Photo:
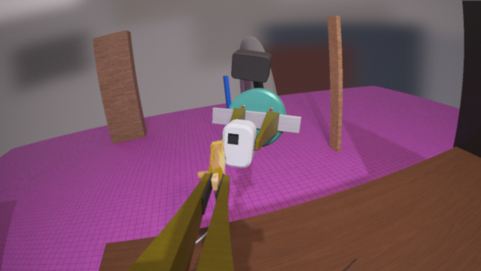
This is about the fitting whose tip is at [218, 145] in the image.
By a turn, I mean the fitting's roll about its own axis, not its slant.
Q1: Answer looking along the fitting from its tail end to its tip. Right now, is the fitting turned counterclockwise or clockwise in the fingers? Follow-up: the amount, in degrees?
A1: counterclockwise, 12°
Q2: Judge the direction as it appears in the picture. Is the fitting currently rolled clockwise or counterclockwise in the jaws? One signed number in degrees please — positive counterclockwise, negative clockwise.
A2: 12
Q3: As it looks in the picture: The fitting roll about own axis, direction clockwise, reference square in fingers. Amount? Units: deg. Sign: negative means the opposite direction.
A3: -12
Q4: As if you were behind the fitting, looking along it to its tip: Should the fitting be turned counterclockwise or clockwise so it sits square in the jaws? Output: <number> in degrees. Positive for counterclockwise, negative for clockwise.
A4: -12
